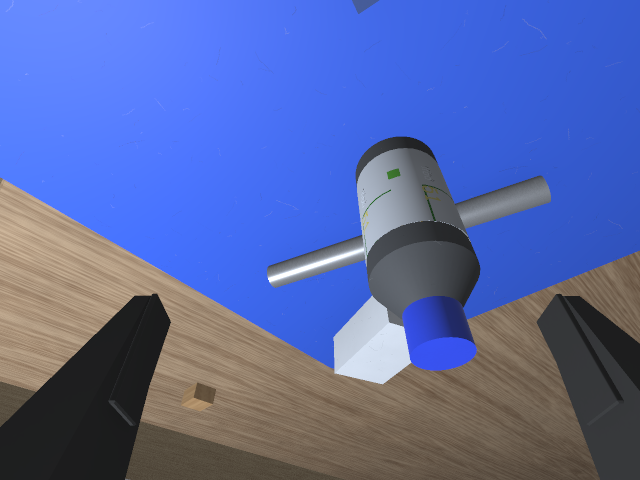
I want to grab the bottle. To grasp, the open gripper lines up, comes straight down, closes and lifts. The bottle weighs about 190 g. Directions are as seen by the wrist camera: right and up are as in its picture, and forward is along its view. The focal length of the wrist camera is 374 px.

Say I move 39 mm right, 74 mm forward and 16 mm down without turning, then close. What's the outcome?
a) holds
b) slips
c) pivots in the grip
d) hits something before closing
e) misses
a

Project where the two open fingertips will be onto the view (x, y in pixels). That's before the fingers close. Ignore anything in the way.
(312, 313) and (534, 313)

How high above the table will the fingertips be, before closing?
116 mm

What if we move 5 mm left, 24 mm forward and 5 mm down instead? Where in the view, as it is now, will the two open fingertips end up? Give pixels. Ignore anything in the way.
(179, 309) and (489, 309)

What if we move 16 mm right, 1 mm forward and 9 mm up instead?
(224, 273) and (601, 274)

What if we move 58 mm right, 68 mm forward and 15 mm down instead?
(351, 312) and (581, 312)
